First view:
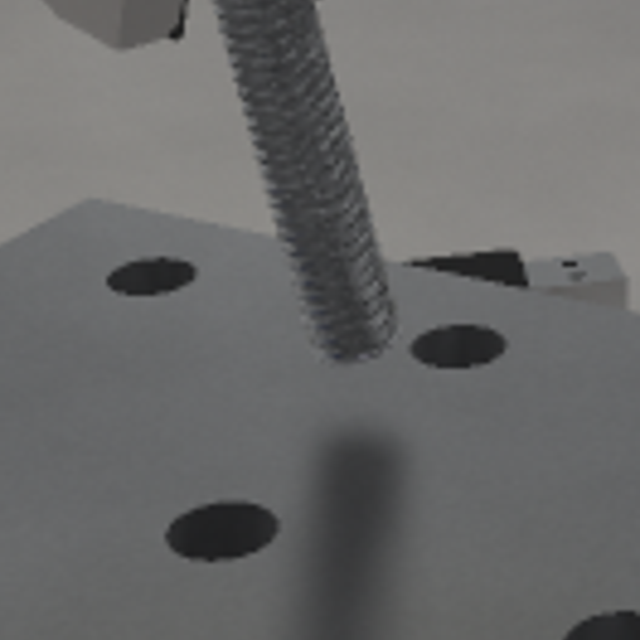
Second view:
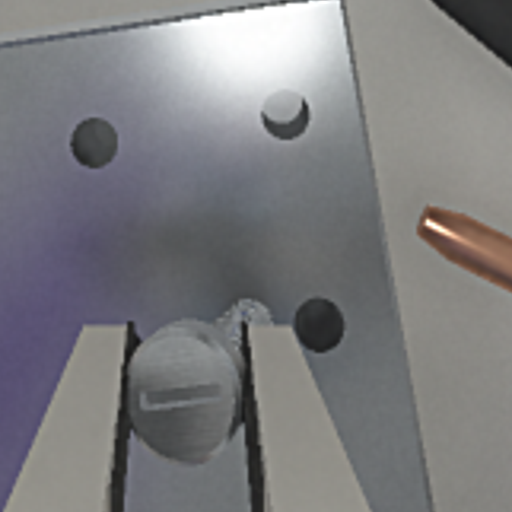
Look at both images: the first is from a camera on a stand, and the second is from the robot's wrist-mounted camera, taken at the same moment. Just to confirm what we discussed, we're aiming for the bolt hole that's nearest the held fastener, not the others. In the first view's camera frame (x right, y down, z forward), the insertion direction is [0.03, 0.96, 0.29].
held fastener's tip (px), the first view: (356, 341)
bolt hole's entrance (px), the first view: (458, 346)
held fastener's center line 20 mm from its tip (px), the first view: (298, 129)
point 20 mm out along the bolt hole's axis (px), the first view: (448, 132)
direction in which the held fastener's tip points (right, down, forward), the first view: [0.20, 0.91, 0.37]
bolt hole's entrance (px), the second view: (319, 325)
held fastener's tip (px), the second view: (250, 324)
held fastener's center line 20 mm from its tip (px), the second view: (225, 349)
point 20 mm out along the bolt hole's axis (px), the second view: (327, 362)
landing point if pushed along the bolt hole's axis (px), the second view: (250, 316)
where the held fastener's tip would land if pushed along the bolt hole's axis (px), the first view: (360, 394)
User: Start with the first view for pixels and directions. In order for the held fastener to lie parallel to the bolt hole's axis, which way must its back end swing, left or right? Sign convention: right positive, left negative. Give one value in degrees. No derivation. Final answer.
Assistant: 10.3
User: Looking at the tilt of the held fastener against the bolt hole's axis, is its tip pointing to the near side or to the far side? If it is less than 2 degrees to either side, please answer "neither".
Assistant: far side
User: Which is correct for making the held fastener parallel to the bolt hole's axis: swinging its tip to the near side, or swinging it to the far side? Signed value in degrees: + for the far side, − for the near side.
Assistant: -4.2
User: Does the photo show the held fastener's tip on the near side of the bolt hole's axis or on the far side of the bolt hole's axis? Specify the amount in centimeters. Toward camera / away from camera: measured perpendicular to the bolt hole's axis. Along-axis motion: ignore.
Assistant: 0.78 cm to the near side
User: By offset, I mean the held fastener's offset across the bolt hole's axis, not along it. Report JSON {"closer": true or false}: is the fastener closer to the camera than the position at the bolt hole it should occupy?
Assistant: {"closer": true}
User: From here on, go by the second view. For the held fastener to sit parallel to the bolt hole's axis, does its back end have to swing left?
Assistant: no
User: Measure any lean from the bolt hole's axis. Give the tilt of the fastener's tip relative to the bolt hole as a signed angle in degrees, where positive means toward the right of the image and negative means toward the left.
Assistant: +10.0°
